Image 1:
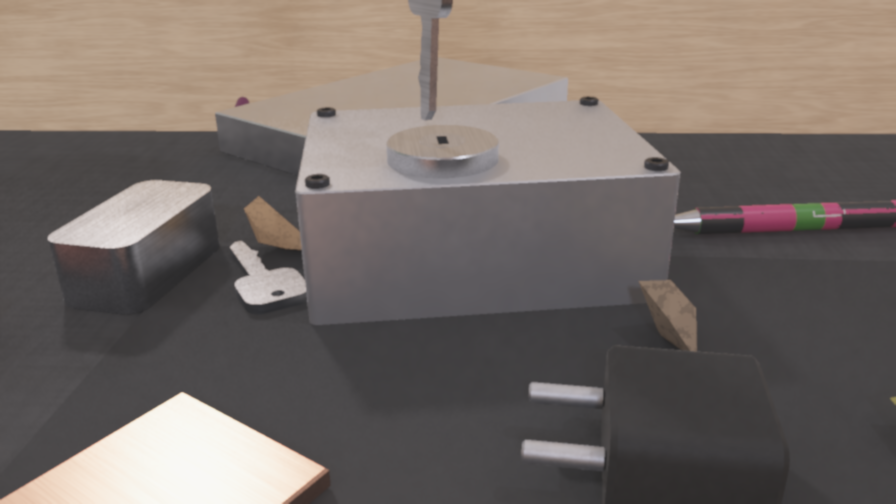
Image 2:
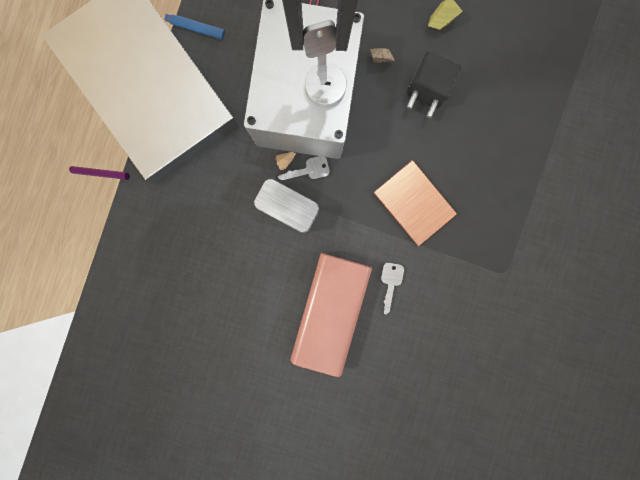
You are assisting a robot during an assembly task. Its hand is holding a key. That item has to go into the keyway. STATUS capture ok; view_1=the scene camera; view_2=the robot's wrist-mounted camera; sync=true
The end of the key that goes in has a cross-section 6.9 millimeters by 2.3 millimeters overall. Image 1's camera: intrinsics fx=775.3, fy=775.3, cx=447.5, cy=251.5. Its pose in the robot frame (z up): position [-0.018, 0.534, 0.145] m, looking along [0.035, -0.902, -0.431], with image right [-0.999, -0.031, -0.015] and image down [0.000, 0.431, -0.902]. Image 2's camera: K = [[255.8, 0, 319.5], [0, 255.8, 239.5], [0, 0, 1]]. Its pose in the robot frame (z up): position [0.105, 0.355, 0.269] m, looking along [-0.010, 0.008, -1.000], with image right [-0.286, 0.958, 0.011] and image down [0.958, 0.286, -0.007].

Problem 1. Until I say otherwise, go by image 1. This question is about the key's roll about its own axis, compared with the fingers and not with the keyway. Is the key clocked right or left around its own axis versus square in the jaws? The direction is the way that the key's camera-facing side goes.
Right
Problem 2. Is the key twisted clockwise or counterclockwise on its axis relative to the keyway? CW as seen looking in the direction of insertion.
Counterclockwise
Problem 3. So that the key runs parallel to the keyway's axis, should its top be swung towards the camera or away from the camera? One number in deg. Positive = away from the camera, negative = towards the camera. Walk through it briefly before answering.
If it were straight, the key would be seen about 74° from end-on
It's seen about 78° from end-on
Its top leans 78 - 74 = 4° away from the camera, so its tip points towards the camera
Answer: -4
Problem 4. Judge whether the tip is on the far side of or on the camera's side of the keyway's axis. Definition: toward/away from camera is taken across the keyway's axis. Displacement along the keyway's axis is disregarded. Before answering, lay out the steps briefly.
Image 1: tip at x=426, y=119, keyway at x=442, y=140
Image 2: tip at x=322, y=83, keyway at x=325, y=83
Let g be the gap along the axis, d the offset away from image 1's camera, and s the offset to the right in image 1
s ≈ -4.3 mm
In image 1 it looks 5.7 mm out along the axis: 0.95 g + 0.3 d = 5.7
In image 2 it looks -2.5 mm across the axis (right is positive): -0.98 d + 0.18 s = -2.5
Solving: g = 5.4 mm, d = 1.8 mm
Answer: Far side
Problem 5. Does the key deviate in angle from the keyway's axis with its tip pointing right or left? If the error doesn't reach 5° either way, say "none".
none
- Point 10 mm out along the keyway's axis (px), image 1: x=441, y=104
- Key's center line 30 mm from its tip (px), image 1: x=429, y=5
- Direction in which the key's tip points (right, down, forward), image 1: [-0.04, 0.93, 0.36]
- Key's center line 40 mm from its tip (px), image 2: x=319, y=35
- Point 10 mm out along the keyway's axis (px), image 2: x=326, y=74
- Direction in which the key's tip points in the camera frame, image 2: [0.05, 0.08, 1.00]
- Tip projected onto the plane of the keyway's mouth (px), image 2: x=322, y=88
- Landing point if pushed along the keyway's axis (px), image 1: x=426, y=138
